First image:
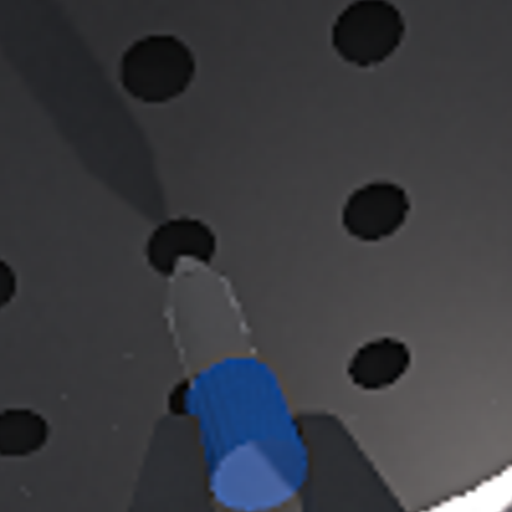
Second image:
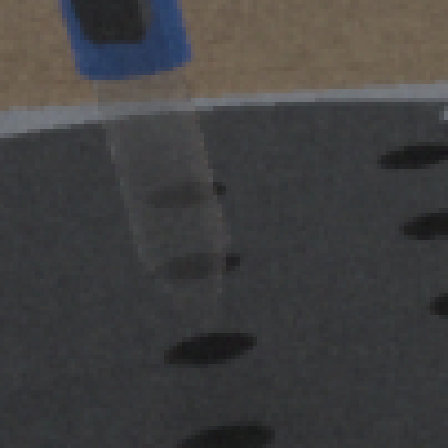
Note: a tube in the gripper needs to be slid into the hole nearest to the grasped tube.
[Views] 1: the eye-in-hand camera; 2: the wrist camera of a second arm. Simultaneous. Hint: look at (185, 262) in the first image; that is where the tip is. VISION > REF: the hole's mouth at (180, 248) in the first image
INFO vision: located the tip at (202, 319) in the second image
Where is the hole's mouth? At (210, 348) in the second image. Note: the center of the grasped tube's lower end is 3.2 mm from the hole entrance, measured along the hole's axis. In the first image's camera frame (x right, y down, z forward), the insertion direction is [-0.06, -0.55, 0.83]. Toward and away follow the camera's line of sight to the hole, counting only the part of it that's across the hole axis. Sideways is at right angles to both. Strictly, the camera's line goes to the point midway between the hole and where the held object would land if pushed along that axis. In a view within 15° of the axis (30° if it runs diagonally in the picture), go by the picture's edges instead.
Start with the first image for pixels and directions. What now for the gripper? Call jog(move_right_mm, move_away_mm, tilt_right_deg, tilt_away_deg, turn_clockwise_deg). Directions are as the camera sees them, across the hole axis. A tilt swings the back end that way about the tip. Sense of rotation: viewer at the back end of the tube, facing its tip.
jog(0.0, 0.0, -2, -1, 0)
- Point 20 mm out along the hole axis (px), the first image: (208, 342)
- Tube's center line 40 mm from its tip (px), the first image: (260, 475)
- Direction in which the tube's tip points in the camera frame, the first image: [-0.09, -0.55, 0.83]
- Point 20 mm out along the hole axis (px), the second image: (160, 162)
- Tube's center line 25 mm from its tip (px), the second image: (139, 80)
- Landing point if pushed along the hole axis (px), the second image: (210, 348)
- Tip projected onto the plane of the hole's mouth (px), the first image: (180, 248)
